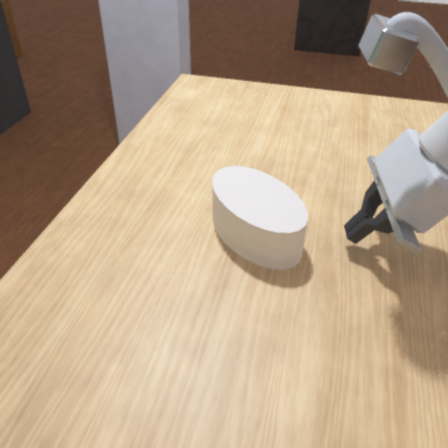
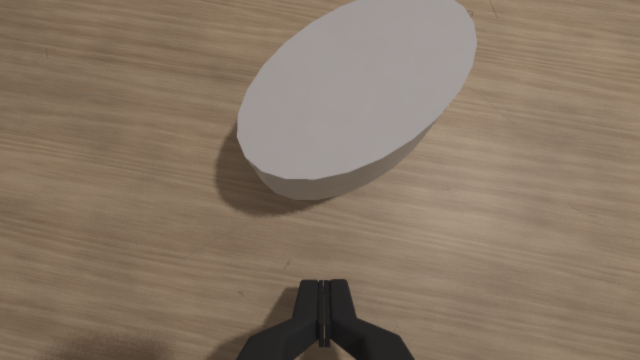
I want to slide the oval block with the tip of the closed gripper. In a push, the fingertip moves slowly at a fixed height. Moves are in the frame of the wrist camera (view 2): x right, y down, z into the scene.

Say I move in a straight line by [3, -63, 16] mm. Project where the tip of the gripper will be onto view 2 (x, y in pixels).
[331, 143]

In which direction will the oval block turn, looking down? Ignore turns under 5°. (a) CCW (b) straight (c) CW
c

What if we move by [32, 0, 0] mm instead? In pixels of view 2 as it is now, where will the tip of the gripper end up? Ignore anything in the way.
[399, 290]

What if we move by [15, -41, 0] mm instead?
[360, 191]
